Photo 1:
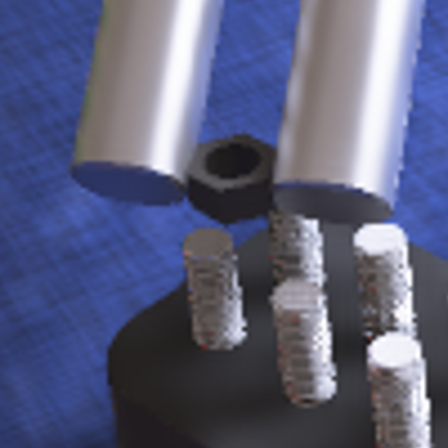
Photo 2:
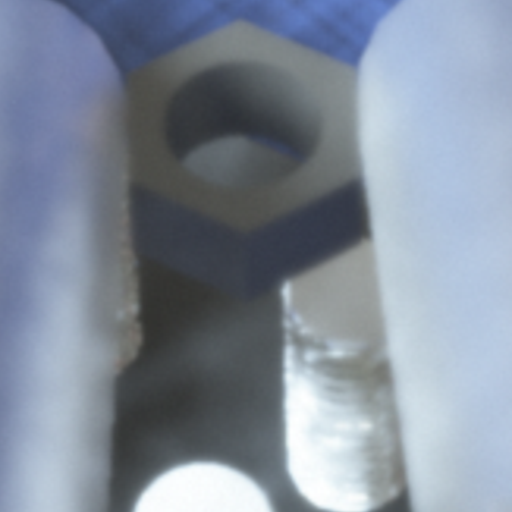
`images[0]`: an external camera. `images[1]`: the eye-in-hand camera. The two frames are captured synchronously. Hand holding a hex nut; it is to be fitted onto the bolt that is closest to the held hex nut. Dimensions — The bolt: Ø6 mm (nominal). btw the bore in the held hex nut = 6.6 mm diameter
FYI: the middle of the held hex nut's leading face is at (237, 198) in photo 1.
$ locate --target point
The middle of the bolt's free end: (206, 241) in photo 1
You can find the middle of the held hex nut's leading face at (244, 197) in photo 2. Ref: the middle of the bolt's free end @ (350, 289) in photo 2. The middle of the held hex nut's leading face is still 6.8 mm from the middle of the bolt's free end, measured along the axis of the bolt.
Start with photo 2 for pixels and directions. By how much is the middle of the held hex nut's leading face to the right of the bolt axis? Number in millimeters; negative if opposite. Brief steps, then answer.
Leading end at (244, 197), bolt at (350, 289)
Gap along the axis ≈ 6.8 mm
Pushed straight on, it lands at (248, 291)
Its miss has a component of 101.7 px to the left
Scale that way ≈ 22.77 px/mm
Offset = 101.7 / 22.77 = 4.5 mm
Answer: -4.5

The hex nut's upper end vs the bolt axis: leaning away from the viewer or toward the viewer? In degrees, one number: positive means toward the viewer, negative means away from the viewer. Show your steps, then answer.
If it were straight, the hex nut would be seen about 37° from end-on
It's seen about 37° from end-on
Its upper end leans 37 - 37 = 0°
Answer: 0

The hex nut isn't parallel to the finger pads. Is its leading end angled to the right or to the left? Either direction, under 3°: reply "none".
none

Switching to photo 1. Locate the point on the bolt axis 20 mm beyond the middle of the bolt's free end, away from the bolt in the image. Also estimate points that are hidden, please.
(187, 98)

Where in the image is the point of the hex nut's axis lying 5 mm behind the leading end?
(232, 162)

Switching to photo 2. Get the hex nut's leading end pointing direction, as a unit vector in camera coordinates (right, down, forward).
[0.03, 0.71, 0.70]

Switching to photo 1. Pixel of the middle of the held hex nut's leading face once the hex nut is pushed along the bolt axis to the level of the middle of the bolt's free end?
(244, 246)
